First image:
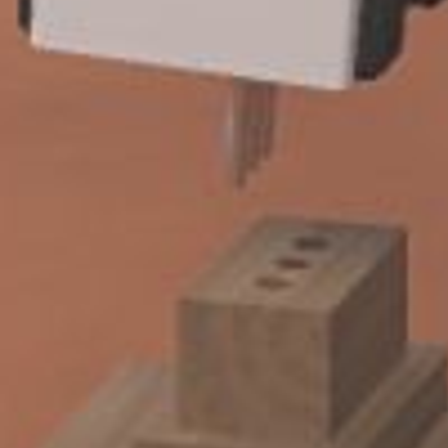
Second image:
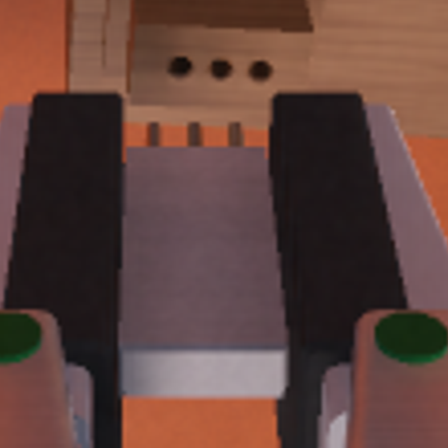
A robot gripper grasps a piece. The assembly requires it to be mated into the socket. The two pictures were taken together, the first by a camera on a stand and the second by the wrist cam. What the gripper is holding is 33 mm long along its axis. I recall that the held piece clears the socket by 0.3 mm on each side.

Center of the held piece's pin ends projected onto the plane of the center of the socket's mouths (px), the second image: (191, 100)
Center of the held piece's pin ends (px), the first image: (246, 169)
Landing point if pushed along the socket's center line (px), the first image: (246, 244)
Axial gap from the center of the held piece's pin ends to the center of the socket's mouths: 4 mm
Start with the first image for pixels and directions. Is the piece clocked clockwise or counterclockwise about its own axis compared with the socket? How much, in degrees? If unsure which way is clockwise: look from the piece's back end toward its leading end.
5° counterclockwise
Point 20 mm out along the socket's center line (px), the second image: (240, 212)
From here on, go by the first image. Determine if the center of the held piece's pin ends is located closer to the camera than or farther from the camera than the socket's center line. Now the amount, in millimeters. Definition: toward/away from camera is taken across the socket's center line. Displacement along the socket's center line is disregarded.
3 mm farther
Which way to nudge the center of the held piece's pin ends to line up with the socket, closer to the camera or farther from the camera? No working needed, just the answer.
Closer
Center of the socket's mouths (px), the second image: (220, 69)
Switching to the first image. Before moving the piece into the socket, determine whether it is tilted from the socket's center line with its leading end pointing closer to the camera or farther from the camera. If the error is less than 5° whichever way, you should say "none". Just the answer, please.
none
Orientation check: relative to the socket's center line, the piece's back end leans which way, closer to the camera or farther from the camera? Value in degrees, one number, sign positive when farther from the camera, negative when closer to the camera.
2
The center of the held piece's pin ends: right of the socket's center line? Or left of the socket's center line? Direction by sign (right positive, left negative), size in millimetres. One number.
-3
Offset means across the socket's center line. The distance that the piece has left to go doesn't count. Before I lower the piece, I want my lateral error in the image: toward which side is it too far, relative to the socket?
The left.
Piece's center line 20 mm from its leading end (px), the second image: (199, 263)
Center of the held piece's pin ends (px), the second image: (194, 128)
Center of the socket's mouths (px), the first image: (295, 261)
